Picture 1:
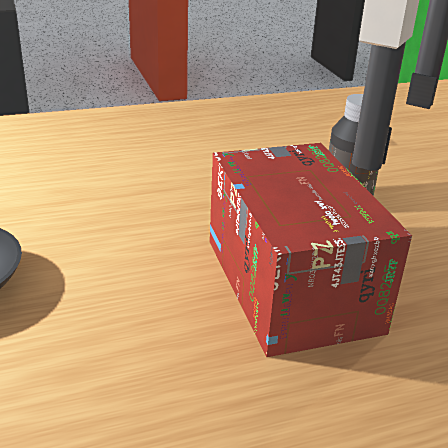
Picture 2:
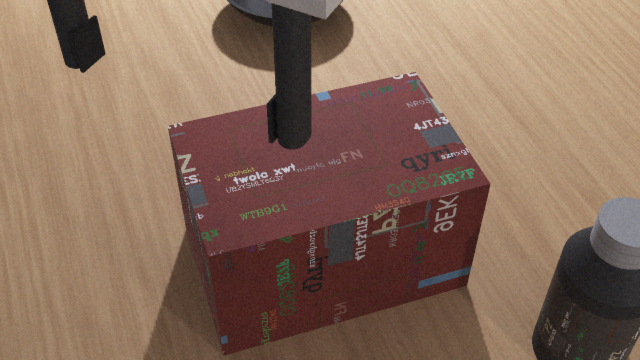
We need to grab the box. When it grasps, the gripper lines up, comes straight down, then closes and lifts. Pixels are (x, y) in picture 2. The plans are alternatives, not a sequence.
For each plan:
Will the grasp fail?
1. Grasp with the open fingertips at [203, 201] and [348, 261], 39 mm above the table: Yes
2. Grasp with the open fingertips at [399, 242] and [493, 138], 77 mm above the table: Yes
